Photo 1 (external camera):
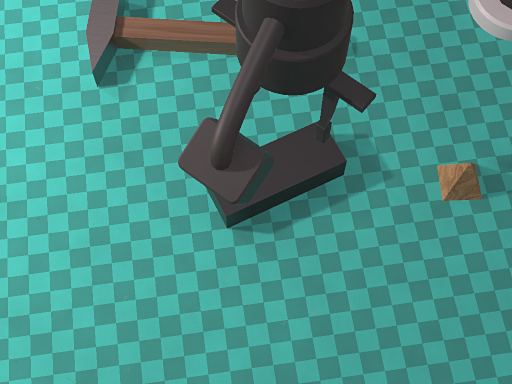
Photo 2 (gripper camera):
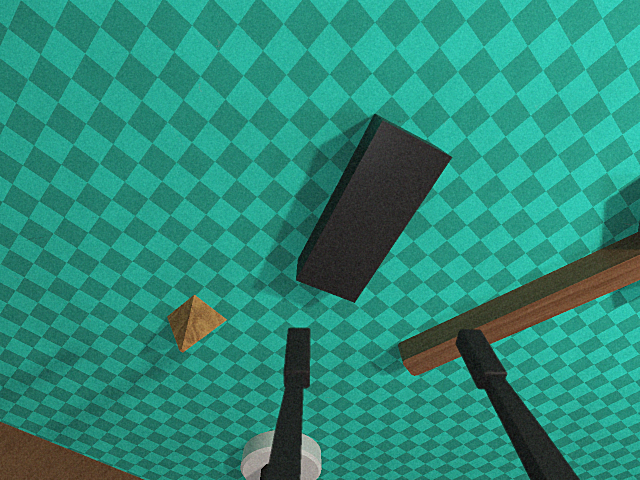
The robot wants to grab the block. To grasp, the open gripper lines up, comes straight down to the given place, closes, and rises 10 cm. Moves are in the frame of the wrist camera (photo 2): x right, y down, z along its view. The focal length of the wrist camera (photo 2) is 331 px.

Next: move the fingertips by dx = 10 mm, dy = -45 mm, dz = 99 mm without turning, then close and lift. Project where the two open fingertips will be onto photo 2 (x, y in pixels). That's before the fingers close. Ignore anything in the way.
(328, 229) and (412, 231)

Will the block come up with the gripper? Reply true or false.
false

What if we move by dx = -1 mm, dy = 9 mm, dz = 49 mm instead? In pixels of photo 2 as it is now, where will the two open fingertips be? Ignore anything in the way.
(312, 325) and (418, 326)

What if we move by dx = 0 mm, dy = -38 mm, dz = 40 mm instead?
(312, 239) and (425, 241)

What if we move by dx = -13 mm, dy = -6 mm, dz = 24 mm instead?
(284, 308) and (408, 309)

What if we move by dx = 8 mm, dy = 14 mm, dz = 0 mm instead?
(330, 370) and (476, 372)
